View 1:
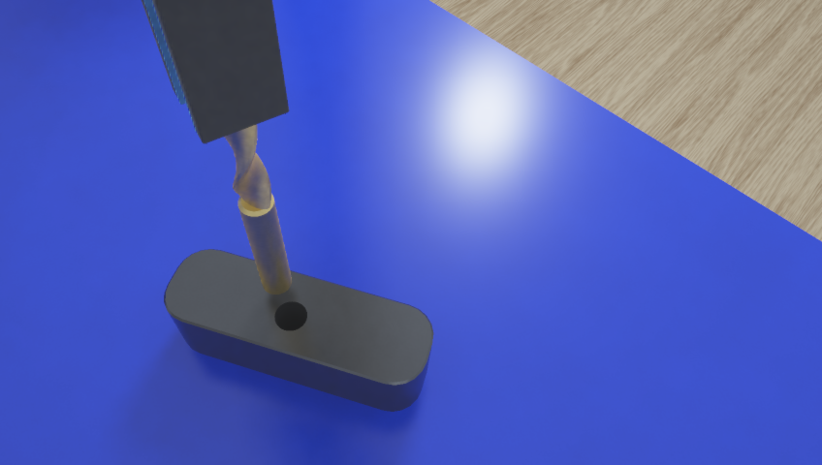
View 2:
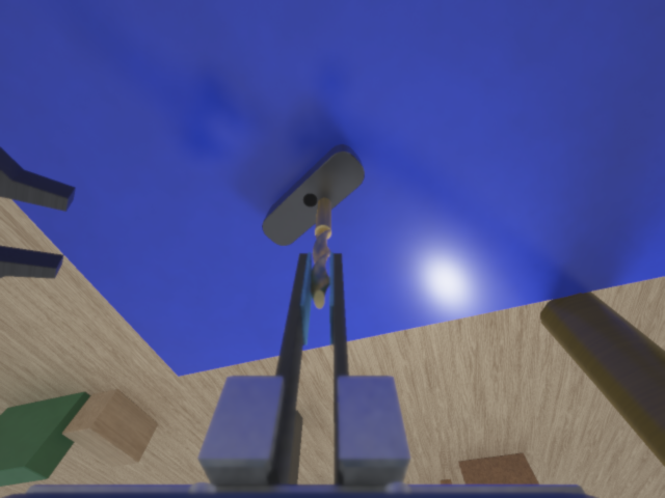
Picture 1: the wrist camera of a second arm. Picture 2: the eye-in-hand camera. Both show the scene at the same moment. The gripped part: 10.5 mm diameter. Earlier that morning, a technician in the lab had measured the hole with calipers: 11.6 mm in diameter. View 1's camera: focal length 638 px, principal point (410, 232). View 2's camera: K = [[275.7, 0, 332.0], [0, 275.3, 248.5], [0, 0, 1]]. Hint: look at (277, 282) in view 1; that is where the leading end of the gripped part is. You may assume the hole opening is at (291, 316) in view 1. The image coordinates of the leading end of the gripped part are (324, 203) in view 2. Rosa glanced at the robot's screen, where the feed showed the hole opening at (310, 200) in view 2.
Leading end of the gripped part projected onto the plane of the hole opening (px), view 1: (279, 290)
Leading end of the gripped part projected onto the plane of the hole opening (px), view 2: (324, 201)
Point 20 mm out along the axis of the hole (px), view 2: (308, 210)
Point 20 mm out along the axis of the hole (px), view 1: (284, 289)

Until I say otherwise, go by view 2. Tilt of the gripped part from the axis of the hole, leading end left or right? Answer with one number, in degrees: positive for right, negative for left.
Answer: 0
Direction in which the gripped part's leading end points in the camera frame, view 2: [0.00, -0.51, 0.86]
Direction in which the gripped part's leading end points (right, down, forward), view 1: [-0.05, 0.55, 0.84]
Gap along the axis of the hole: 5.6 mm

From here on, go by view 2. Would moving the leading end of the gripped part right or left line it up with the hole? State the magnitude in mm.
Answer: Left, 11.4 mm

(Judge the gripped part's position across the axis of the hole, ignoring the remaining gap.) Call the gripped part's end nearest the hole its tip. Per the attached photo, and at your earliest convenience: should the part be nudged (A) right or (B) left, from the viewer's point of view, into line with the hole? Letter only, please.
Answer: B

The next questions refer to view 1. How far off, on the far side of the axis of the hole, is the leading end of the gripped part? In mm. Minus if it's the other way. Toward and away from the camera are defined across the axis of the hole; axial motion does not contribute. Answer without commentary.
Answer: 11.3

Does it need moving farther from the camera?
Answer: No.
